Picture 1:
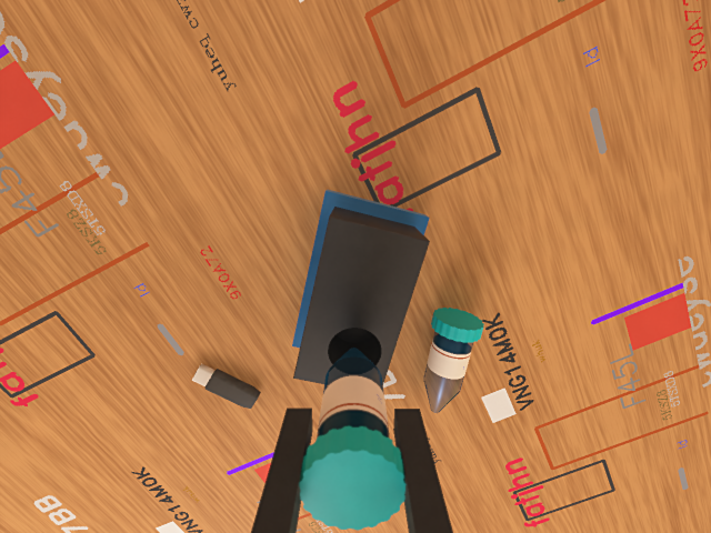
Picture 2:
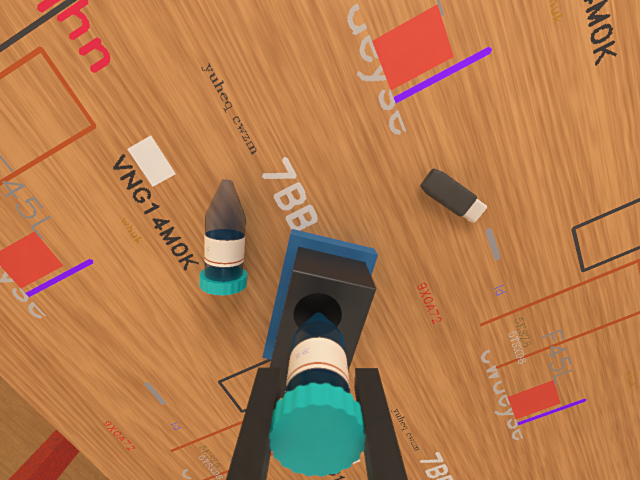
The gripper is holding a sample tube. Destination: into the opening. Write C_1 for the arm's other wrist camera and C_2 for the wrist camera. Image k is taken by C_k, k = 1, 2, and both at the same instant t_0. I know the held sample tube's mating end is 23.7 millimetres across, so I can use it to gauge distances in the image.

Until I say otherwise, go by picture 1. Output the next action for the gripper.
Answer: It's lined up and straight, so push it straight in.
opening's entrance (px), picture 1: [354, 351]
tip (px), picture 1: [353, 353]
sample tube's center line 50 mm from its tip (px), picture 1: [353, 438]
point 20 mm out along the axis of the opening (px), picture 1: [354, 377]
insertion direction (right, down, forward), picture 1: [-0.01, -0.30, 0.95]
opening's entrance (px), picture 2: [317, 314]
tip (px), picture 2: [318, 317]
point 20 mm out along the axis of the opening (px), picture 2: [317, 338]
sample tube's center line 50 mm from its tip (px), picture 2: [317, 394]
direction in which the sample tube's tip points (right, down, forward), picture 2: [-0.01, -0.30, 0.95]
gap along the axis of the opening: 1.8 mm
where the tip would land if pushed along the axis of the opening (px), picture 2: [318, 315]
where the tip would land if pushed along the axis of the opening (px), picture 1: [353, 351]
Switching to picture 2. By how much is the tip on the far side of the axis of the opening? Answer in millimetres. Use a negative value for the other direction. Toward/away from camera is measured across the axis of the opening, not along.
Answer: 0.4
